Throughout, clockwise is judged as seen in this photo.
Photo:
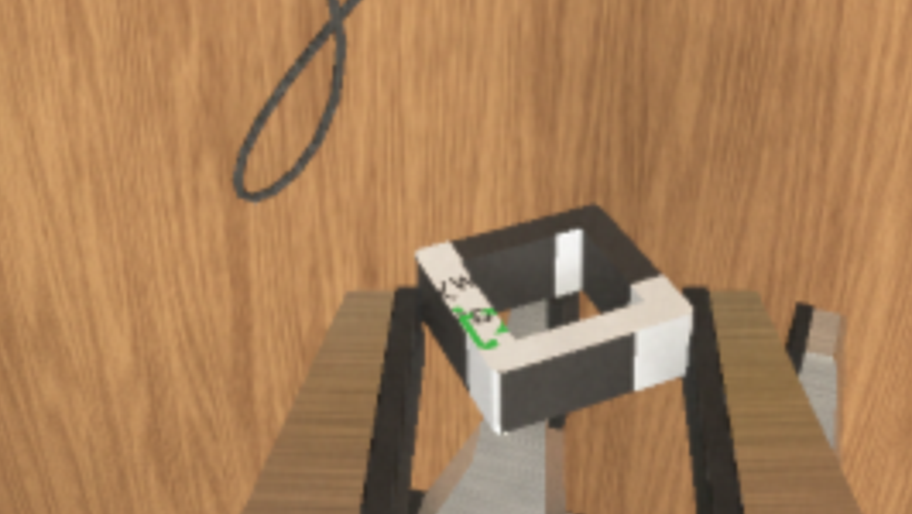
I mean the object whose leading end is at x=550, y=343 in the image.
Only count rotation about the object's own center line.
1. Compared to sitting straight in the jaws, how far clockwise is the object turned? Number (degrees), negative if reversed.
-25.3
